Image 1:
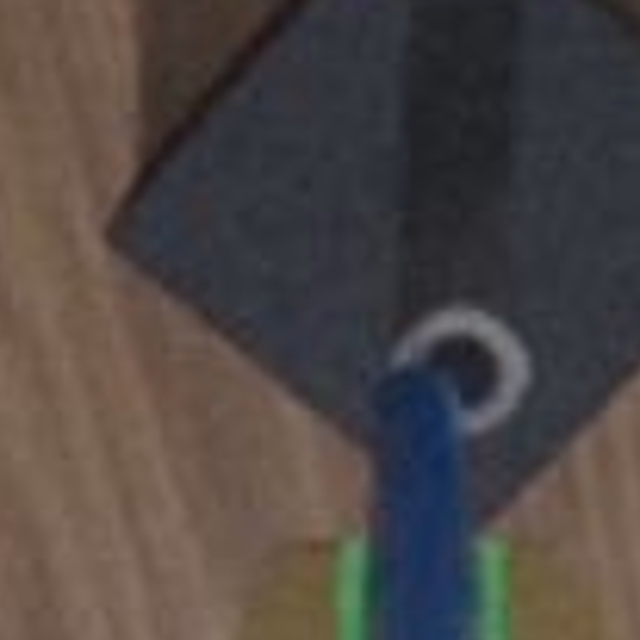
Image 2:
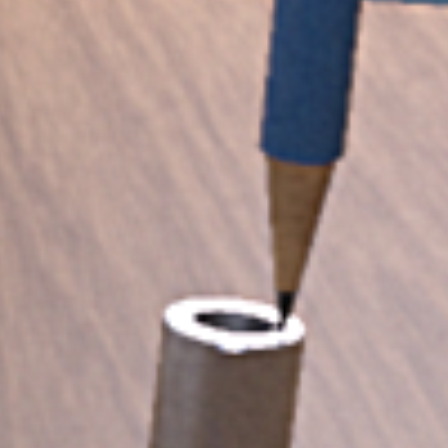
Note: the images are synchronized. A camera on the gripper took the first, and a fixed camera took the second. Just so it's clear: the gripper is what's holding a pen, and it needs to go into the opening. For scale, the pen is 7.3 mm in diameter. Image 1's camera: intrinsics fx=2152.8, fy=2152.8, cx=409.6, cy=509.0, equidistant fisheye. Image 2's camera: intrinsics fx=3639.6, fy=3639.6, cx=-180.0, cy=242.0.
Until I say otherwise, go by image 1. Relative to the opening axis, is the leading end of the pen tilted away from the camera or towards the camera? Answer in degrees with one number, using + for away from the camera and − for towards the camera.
6
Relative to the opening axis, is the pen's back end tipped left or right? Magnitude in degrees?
1 degree right
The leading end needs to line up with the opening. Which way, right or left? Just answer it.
Right
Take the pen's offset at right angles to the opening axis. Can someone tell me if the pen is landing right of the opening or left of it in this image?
It's landing left of it.
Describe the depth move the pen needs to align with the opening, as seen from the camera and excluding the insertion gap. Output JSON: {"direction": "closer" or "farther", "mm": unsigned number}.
{"direction": "farther", "mm": 1.7}
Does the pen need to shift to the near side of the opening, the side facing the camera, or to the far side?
far
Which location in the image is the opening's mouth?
(459, 372)
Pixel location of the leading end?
(414, 356)
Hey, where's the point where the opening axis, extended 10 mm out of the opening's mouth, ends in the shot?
(460, 412)
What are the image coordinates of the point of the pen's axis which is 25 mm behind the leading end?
(416, 431)
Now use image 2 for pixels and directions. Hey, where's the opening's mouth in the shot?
(234, 322)
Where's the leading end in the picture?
(282, 332)
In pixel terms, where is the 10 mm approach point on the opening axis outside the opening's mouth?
(248, 211)
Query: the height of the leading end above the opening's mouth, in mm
0.2
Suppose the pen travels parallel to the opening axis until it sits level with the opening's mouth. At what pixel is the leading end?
(281, 334)
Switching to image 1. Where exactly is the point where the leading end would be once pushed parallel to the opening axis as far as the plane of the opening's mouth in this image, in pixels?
(414, 355)
